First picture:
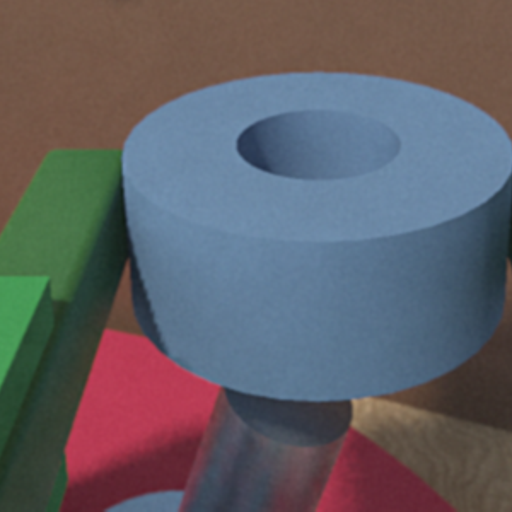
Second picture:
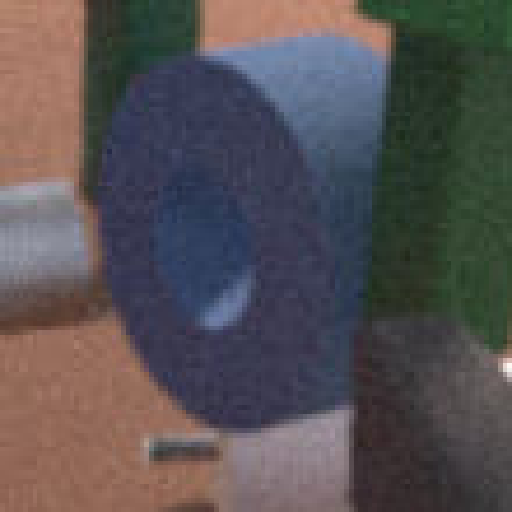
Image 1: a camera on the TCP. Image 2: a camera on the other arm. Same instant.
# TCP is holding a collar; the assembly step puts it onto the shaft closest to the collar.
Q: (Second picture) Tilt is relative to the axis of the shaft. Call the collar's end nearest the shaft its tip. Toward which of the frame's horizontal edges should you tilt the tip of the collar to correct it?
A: Toward the top edge
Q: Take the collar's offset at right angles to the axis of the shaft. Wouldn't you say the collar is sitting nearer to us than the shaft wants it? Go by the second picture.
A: No
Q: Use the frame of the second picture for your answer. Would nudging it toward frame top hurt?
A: No
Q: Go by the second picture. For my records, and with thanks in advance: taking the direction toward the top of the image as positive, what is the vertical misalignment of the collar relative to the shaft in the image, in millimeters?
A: -1.7 mm
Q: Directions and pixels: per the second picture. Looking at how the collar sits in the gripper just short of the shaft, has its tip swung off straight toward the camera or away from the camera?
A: Its tip has swung 17° toward the camera.
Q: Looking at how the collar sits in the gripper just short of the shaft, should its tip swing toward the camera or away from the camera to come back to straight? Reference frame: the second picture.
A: Its tip should swing 17° away from the camera.
